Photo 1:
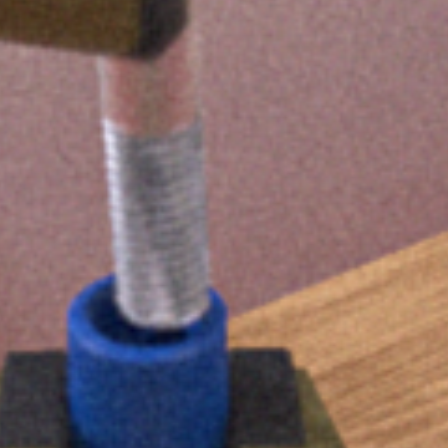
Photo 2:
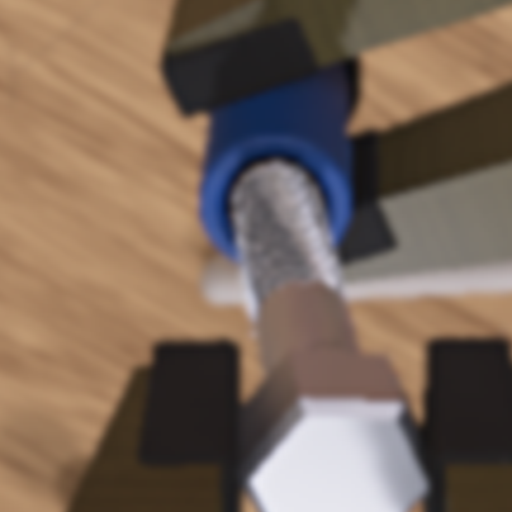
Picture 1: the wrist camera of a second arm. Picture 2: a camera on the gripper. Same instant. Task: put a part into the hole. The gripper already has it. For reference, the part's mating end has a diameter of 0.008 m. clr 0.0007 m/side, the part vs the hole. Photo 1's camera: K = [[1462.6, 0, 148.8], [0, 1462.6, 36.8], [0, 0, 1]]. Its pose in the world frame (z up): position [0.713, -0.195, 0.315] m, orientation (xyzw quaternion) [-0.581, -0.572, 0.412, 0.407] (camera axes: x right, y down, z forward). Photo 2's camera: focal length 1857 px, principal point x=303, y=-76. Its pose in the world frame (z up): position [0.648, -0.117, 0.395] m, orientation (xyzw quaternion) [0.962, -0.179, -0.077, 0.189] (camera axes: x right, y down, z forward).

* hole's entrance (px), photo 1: x=147, y=310
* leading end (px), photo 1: x=164, y=298
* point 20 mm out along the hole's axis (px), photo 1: x=145, y=101
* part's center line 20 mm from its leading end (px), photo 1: x=152, y=103
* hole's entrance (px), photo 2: x=274, y=207
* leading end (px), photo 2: x=274, y=200
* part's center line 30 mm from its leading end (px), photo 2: x=320, y=399
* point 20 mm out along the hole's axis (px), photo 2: x=268, y=332
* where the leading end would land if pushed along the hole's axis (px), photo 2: x=274, y=191
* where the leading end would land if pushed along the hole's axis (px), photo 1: x=164, y=314
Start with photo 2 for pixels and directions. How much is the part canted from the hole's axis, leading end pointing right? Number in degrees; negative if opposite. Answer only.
-8
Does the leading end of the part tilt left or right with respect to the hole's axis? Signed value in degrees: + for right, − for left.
-8
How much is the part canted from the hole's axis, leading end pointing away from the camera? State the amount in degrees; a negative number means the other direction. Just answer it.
1
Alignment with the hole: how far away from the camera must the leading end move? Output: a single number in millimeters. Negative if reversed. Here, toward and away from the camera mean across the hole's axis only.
1.6
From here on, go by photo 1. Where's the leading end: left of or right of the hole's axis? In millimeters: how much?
right, 1.5 mm
